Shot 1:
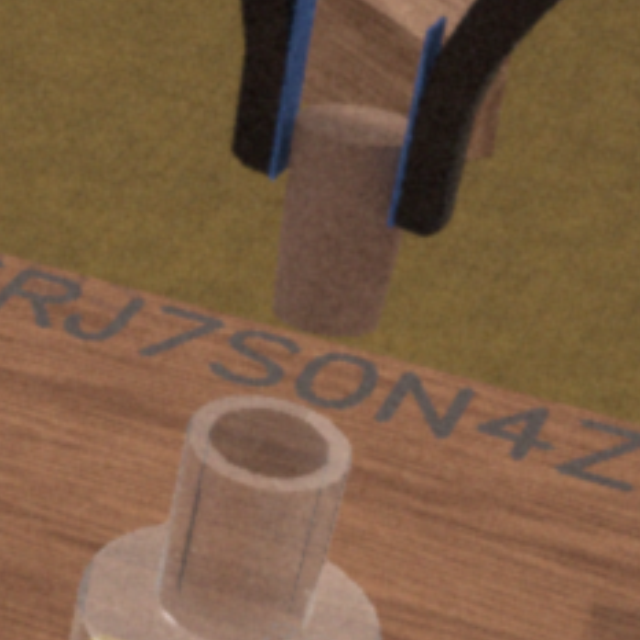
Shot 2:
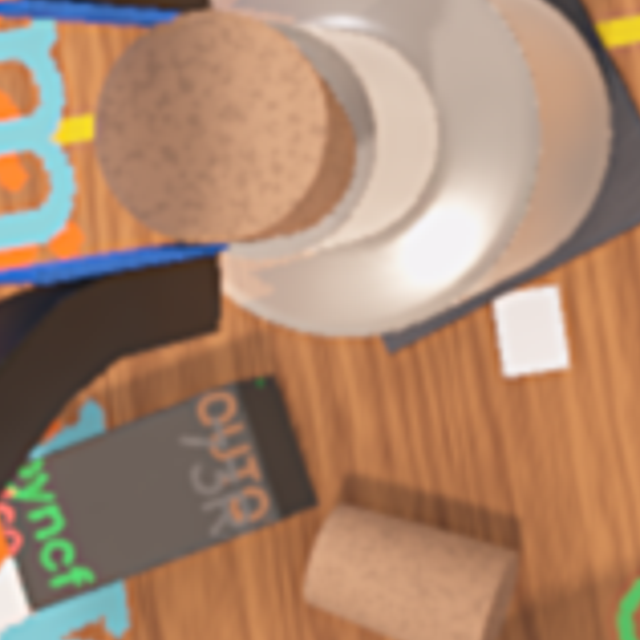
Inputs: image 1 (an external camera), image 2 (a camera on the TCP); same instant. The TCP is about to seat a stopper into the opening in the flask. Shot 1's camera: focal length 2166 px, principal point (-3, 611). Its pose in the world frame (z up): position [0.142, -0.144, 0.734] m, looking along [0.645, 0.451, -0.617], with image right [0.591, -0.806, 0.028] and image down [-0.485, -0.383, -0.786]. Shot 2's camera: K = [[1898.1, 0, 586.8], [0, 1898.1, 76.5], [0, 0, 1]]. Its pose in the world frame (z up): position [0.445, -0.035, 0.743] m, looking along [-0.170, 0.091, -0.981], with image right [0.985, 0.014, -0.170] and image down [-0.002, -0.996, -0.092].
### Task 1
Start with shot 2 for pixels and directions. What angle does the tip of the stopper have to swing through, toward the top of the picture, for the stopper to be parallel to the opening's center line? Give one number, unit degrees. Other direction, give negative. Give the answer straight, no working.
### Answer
+5.3
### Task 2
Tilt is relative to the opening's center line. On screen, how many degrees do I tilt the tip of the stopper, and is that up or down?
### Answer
5.3°, up
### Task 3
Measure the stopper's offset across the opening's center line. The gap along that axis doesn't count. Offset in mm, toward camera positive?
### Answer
7.0 mm
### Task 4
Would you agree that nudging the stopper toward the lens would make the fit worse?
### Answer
Yes
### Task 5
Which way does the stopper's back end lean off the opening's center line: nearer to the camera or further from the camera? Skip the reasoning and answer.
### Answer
nearer
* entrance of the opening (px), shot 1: (269, 442)
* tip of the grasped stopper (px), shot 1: (325, 315)
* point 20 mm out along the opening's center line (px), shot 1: (296, 323)
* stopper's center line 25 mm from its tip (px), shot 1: (357, 144)
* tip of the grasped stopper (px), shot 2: (273, 154)
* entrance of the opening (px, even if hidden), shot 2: (260, 140)
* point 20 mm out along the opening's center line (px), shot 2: (194, 144)
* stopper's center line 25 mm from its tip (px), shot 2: (217, 129)
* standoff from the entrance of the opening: 18.7 mm
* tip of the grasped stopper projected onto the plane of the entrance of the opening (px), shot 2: (328, 149)
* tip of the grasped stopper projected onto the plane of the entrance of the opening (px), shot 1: (299, 425)
